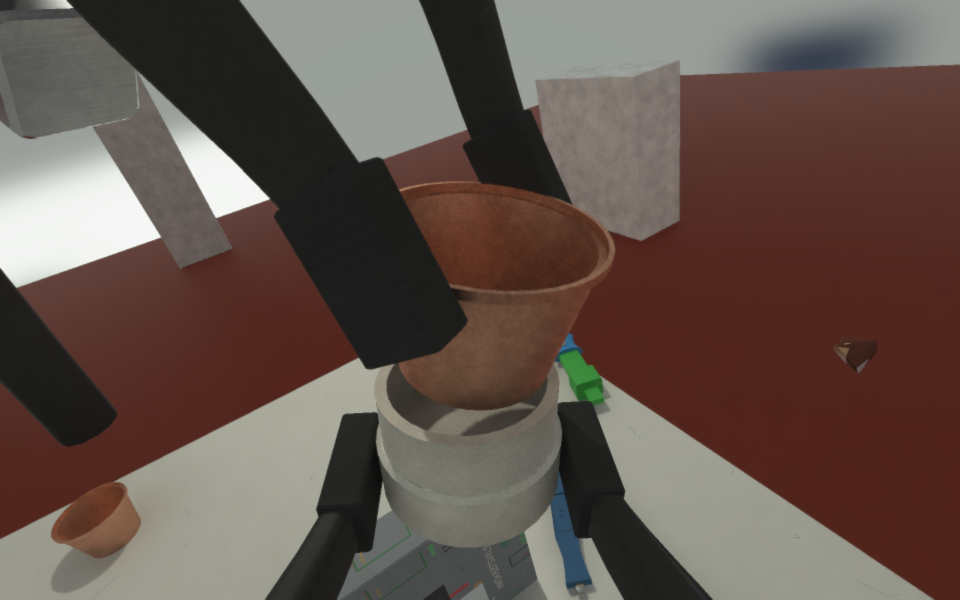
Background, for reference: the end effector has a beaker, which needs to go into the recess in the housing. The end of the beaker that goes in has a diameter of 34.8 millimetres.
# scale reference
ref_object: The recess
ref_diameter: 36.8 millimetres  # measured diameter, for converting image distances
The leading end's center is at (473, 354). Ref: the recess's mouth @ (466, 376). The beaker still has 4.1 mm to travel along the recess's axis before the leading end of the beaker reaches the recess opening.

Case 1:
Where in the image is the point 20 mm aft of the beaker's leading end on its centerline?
(482, 280)

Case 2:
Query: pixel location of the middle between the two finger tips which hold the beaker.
(495, 274)

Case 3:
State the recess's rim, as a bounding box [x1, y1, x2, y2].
[386, 333, 547, 435]

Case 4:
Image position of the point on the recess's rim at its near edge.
(468, 435)

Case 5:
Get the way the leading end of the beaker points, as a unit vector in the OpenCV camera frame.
[-0.10, 0.83, 0.55]

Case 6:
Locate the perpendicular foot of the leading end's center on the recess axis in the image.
(466, 362)

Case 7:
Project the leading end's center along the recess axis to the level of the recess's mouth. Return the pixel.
(473, 368)

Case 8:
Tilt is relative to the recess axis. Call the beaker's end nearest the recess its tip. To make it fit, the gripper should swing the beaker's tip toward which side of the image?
Right

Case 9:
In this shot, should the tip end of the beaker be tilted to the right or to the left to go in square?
It should be tilted to the right.

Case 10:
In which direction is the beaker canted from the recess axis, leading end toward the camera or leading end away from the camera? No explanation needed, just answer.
away

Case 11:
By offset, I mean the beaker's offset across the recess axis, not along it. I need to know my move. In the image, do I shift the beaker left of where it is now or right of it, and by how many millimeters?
Left of it, 1.7 mm

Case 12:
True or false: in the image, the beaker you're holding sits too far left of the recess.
False

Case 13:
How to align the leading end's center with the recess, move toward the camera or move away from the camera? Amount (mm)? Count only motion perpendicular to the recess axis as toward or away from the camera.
toward, 3.1 mm
